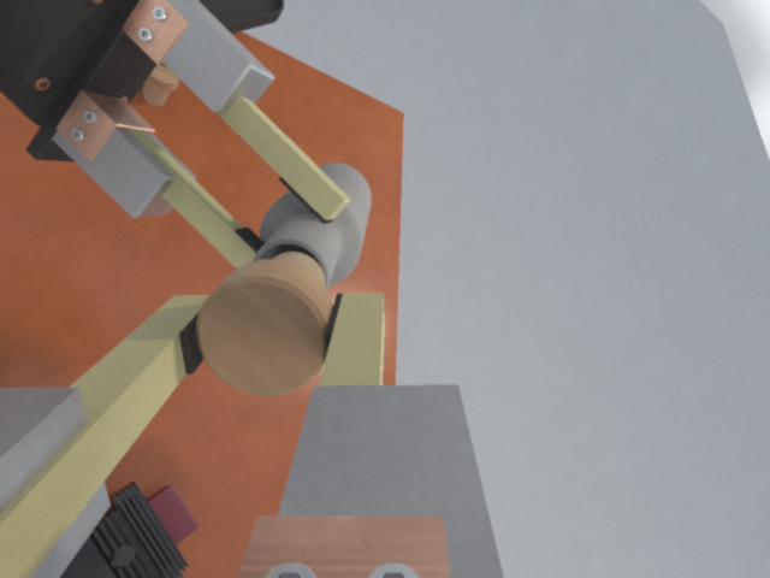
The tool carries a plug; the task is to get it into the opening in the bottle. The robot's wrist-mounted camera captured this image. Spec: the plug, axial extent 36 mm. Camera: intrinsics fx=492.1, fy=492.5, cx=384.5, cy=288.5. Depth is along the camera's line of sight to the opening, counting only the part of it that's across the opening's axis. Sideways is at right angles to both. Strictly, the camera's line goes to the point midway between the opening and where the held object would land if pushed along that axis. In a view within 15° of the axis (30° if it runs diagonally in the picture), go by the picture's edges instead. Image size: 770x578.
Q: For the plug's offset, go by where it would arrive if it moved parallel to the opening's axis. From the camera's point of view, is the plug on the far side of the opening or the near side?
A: The near side
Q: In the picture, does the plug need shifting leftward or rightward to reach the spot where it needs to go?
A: It needs shifting leftward.
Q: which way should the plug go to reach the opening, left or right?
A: left
